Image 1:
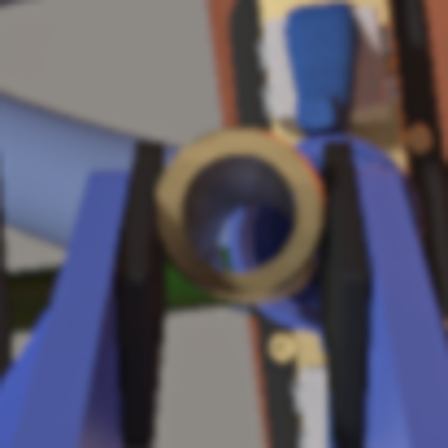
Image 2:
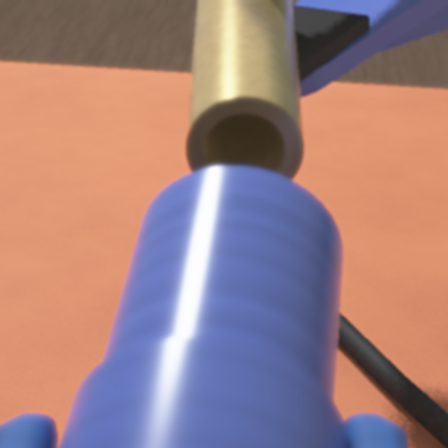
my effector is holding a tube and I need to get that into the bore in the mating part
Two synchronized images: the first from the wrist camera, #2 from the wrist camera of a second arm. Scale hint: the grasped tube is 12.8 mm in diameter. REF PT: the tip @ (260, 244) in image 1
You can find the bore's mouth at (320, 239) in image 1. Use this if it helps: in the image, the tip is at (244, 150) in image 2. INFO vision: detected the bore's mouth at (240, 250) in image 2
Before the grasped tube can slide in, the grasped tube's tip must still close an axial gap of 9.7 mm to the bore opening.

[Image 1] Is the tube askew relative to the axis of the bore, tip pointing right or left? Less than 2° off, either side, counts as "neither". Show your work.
Tip at (260, 244)
30 mm back along its center line: (248, 227)
If it were straight, that would be at (224, 267)
The difference has a component of 24.2 px right
At about 11.38 px/mm, that's 24.2 / 11.38 = 2.1 mm
Its tail end leans asin(2.1 / 30) = 4° that way, so its tip points left
Answer: Left
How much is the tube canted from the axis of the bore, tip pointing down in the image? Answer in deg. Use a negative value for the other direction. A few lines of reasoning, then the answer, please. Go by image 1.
Tip at (260, 244)
30 mm back along its center line: (248, 227)
If it were straight, that would be at (224, 267)
The difference has a component of 39.7 px up in the image
At about 11.61 px/mm, that's 39.7 / 11.61 = 3.4 mm
Its tail end leans asin(3.4 / 30) = 7° that way, so its tip points down in the image
Answer: 7
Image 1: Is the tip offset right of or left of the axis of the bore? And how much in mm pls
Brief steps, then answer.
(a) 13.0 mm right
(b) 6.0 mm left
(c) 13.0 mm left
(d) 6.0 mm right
Tip at (260, 244), bore at (320, 239)
Gap along the axis ≈ 9.7 mm
Pushed straight in, it lands at (268, 239)
Its miss has a component of 51.7 px left
Scale that way ≈ 8.6 px/mm
Offset = 51.7 / 8.6 = 6.0 mm
Answer: b
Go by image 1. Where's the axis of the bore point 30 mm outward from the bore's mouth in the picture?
(301, 258)
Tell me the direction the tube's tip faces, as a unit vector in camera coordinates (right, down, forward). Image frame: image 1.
[0.04, 0.15, 0.99]
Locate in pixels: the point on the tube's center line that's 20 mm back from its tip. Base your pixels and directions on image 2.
(244, 68)
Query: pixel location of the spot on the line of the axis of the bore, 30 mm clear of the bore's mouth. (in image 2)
(266, 98)
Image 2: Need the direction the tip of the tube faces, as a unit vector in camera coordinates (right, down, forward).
[0.00, 0.63, -0.78]
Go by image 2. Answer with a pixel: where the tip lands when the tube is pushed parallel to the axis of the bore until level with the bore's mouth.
(234, 204)
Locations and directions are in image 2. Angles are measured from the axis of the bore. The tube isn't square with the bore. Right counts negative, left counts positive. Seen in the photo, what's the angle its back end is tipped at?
5°
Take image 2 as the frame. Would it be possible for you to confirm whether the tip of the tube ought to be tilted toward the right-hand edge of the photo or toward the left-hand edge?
It ought to be tilted toward the left-hand edge.
